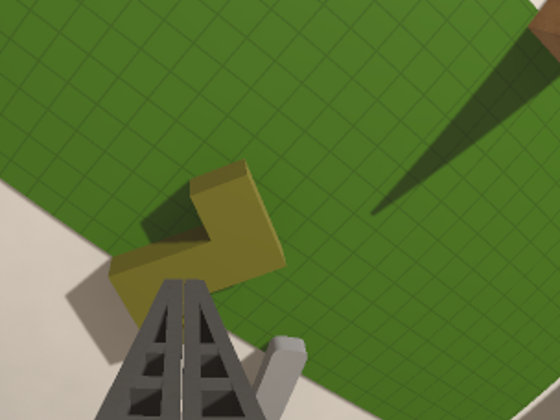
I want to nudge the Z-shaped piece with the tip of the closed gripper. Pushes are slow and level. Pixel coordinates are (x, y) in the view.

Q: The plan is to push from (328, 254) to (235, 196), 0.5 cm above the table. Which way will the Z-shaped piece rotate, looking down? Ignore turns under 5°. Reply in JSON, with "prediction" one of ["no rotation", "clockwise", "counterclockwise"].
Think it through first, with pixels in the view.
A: In the view, it goes mostly left.
The center of mass is at (196, 262).
The push's line passes above the center of mass.
Pushing left, above the center of mass, turns it counterclockwise.
Answer: {"prediction": "counterclockwise"}
